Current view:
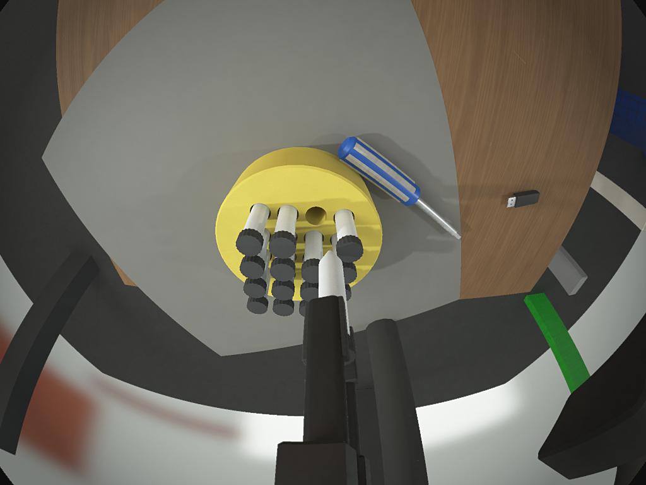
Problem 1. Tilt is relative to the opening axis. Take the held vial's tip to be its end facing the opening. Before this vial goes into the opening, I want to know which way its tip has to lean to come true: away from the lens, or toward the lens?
Toward the lens
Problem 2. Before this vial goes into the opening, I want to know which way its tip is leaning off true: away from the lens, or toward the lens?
Away from the lens
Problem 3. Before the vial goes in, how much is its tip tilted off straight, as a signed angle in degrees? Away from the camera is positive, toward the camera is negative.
+5°
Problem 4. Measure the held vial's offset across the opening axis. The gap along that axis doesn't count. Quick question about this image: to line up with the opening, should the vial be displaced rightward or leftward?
It should be displaced leftward.
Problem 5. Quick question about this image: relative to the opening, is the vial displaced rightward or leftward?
It's displaced rightward.
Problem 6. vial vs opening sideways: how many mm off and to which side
8.0 mm, right
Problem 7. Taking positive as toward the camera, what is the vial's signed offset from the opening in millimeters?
-1.7 mm
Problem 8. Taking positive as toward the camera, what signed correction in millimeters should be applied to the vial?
+1.7 mm
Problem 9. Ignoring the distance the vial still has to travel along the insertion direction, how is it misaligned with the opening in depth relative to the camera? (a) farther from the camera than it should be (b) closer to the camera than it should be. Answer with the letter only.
a
